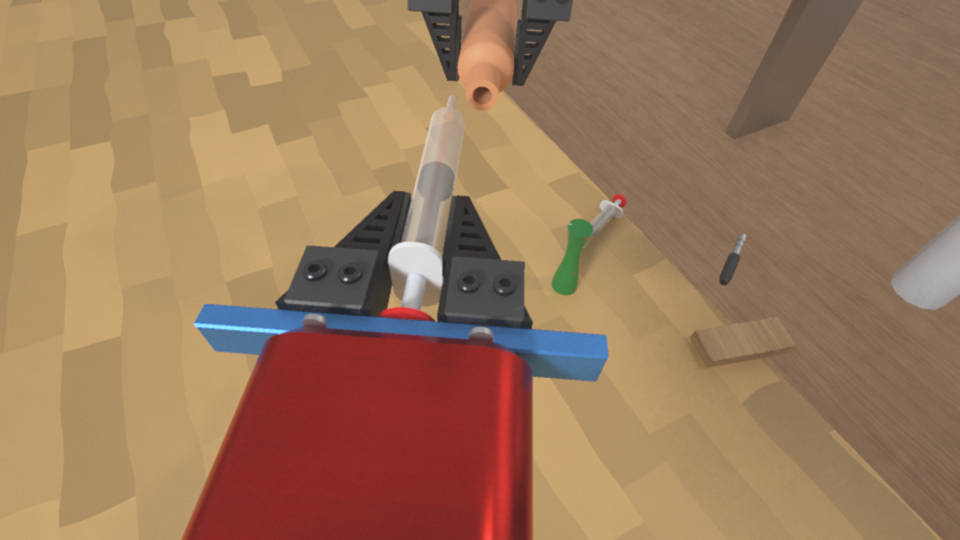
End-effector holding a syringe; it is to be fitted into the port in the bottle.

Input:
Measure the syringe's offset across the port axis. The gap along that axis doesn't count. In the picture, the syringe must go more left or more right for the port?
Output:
More right
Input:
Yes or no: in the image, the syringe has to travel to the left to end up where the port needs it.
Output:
No
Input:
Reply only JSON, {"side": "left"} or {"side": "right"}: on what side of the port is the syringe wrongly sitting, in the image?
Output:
{"side": "left"}
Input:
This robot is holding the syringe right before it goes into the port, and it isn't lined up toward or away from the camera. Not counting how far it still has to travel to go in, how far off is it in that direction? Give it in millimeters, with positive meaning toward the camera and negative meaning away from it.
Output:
+3 mm
